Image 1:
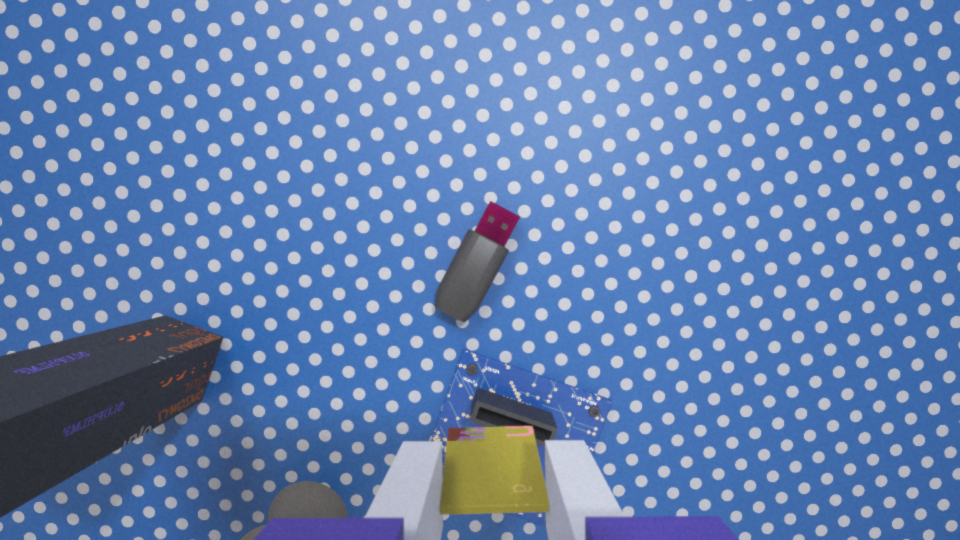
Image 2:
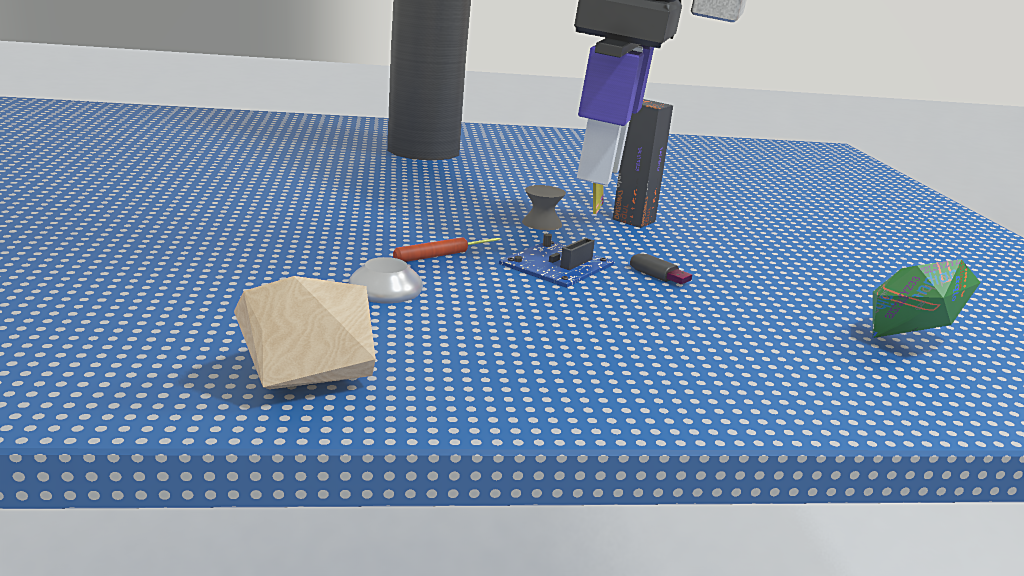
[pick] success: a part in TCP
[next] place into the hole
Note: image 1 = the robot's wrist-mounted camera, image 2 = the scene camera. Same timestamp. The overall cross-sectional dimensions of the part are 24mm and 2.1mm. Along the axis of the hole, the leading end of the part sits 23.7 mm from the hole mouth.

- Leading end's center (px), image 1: (490, 429)
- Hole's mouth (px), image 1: (514, 424)
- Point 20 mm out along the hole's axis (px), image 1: (518, 452)
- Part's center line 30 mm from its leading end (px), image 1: (494, 503)
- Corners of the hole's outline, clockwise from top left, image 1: (479, 406), (552, 431), (548, 443), (475, 418)
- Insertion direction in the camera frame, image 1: [0.00, -0.08, 1.00]
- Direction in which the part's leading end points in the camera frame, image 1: [-0.02, -0.20, 0.98]
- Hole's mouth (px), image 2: (578, 244)
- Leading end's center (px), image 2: (598, 208)
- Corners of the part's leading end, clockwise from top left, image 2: (600, 203), (603, 203), (596, 214), (593, 214)
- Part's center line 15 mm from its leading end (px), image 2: (598, 186)
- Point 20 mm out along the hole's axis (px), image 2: (582, 215)
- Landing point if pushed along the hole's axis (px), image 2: (594, 242)
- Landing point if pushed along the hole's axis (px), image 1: (489, 400)

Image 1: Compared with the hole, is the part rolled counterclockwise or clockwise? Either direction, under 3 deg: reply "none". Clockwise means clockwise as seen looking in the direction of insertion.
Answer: Counterclockwise

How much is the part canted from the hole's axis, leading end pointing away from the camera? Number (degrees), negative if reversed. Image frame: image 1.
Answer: -7.3

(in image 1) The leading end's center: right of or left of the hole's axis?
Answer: Left

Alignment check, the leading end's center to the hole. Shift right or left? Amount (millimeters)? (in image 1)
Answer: Right, 7.4 mm

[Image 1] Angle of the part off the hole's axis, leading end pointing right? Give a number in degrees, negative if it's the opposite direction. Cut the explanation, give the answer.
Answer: -0.6

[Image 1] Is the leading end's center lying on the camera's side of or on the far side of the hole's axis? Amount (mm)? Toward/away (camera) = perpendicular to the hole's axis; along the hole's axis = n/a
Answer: Camera's side, 9.3 mm

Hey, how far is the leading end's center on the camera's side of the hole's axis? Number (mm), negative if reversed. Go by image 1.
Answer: 9.3

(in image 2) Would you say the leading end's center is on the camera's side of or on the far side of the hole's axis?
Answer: Far side

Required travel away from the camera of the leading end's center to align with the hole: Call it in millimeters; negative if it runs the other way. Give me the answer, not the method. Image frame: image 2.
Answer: -6.5

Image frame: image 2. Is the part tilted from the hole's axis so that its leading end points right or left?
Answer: Right

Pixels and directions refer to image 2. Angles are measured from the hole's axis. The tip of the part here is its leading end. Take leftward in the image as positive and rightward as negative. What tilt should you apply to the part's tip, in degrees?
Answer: 7.3°
